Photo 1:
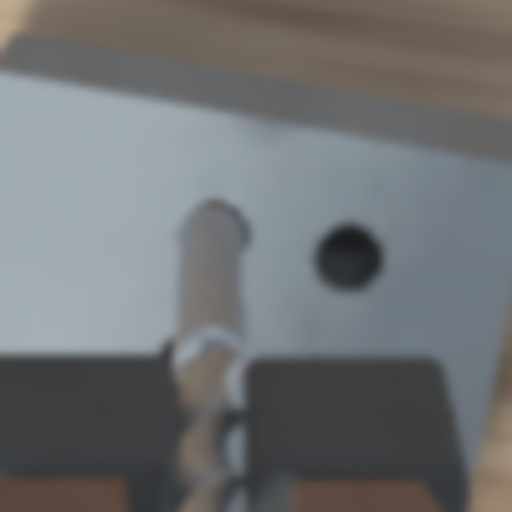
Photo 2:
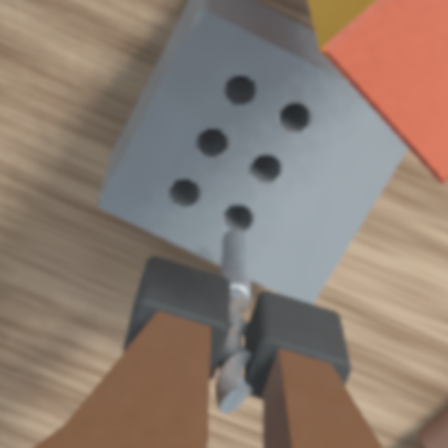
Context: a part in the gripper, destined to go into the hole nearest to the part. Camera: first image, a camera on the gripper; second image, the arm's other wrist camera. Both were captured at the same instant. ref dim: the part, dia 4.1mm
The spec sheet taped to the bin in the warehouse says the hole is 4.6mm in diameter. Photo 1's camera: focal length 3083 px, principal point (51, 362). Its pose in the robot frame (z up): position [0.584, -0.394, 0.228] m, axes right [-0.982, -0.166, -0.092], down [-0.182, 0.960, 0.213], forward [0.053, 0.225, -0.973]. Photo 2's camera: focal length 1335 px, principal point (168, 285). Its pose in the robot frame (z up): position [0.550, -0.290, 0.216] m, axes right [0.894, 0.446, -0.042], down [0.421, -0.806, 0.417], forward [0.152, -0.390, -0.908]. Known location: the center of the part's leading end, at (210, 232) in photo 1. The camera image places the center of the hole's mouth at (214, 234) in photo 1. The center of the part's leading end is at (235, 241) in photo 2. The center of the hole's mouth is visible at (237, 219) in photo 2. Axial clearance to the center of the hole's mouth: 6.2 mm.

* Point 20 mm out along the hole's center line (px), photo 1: (201, 290)
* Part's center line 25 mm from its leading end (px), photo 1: (210, 351)
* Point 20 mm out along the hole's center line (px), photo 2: (238, 271)
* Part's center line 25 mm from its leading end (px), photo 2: (234, 294)
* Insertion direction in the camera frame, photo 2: [0.04, -0.42, 0.91]
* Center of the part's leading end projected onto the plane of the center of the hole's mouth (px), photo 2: (235, 225)
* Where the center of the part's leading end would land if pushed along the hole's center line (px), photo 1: (214, 216)
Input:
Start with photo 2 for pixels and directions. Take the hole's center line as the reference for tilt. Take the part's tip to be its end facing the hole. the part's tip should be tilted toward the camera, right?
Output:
yes
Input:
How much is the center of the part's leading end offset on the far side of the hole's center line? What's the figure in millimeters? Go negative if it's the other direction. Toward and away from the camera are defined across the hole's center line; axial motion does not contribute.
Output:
1
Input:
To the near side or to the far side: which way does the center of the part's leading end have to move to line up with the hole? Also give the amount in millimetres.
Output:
1 mm to the near side
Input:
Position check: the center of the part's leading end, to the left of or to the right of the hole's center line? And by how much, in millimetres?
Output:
0 mm
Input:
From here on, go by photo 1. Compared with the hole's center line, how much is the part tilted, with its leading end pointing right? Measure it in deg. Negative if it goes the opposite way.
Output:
-2
